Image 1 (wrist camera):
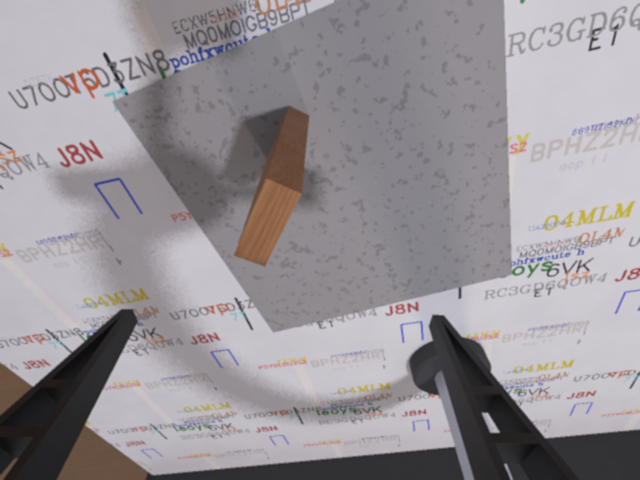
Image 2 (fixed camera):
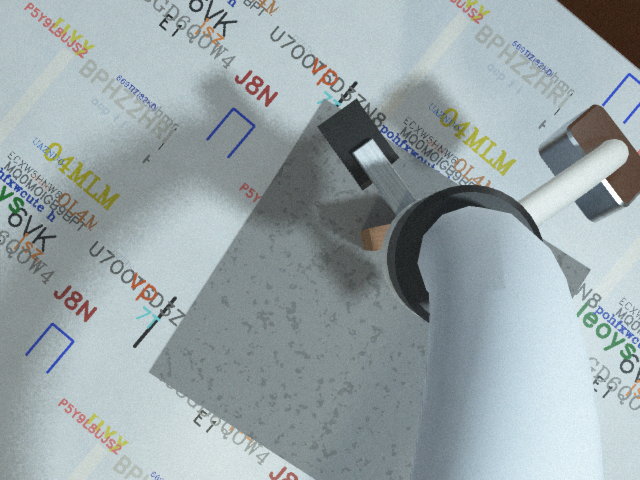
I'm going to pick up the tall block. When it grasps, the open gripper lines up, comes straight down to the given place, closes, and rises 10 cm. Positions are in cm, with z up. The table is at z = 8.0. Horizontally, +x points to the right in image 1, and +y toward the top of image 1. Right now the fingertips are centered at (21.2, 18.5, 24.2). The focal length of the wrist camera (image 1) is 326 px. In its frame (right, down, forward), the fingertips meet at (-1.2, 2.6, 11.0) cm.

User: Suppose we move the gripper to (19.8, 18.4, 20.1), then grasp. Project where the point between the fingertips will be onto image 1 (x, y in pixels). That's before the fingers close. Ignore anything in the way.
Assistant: (259, 245)

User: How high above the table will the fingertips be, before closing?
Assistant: 12.1 cm

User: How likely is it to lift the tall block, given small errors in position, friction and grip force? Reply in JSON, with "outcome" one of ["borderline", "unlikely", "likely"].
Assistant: {"outcome": "unlikely"}

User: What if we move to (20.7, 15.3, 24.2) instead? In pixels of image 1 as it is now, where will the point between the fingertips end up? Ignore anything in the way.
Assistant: (276, 372)

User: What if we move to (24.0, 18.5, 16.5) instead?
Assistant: (350, 203)

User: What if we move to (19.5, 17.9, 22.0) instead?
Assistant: (247, 285)
